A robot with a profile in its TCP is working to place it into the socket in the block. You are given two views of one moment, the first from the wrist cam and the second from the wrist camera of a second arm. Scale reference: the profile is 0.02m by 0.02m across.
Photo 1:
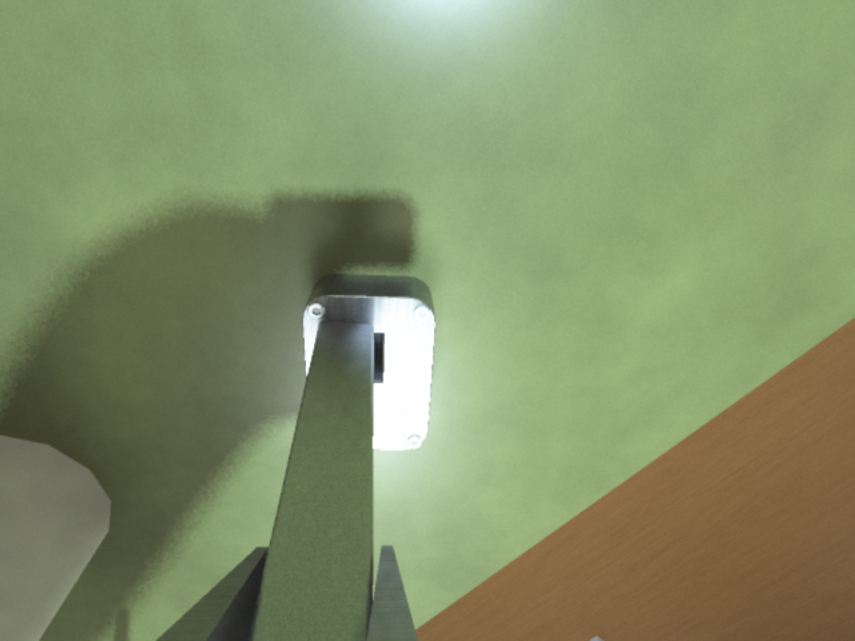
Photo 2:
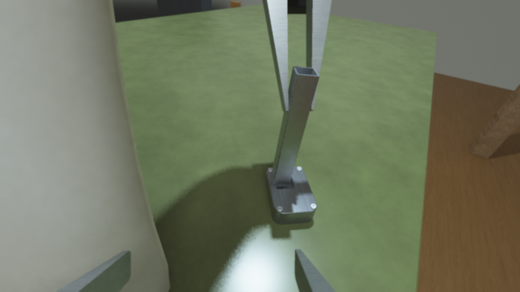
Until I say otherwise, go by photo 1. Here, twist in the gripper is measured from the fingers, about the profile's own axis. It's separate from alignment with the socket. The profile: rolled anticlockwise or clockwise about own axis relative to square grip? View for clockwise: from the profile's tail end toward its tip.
Clockwise
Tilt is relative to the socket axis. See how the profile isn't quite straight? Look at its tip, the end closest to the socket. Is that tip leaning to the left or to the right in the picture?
Left
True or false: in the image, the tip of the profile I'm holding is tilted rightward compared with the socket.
False
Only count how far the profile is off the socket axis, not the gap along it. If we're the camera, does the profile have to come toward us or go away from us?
away from us
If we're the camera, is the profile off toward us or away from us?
toward us
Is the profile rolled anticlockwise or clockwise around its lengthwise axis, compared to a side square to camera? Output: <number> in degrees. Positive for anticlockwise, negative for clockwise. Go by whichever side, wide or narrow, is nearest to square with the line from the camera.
2
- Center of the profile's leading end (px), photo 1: (345, 346)
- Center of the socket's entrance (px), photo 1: (354, 358)
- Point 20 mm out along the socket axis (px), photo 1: (350, 388)
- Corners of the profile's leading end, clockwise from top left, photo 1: (318, 320), (374, 324), (369, 371), (316, 367)
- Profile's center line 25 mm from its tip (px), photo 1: (341, 384)
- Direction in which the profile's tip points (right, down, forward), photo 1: [-0.09, -0.45, 0.89]
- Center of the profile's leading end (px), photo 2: (280, 177)
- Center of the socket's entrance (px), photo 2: (284, 181)
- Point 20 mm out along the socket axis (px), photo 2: (286, 169)
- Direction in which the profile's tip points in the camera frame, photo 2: [-0.11, 0.78, 0.62]
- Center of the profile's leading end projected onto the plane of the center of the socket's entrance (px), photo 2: (280, 178)
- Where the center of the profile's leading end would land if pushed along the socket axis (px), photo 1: (345, 345)
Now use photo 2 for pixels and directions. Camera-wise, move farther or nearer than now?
Nearer
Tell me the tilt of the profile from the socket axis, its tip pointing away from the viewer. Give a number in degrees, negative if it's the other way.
-1
